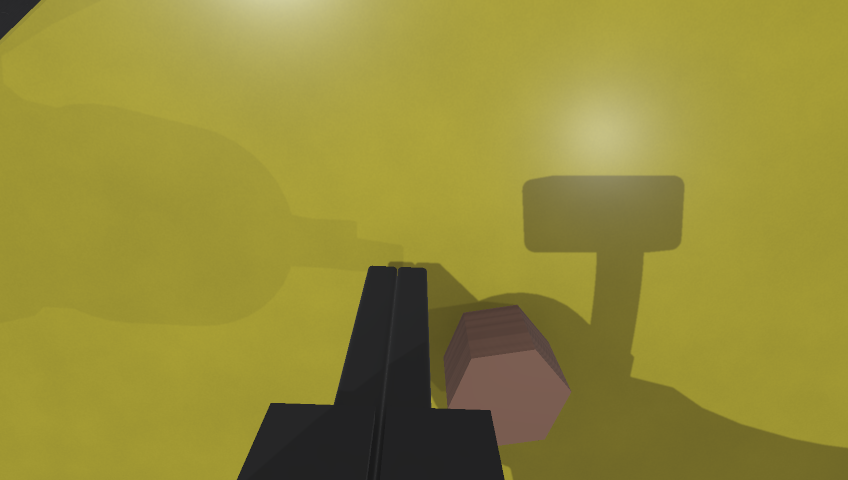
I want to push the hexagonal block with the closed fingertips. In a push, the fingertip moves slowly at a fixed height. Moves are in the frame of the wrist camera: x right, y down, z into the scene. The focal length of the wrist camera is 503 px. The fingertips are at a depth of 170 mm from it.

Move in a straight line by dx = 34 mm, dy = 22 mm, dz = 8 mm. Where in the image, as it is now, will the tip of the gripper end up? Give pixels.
(495, 341)

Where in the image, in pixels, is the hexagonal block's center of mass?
(501, 372)

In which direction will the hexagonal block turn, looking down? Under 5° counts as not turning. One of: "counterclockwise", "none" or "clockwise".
clockwise

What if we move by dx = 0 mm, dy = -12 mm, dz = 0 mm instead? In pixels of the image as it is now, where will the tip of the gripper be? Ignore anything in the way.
(397, 244)
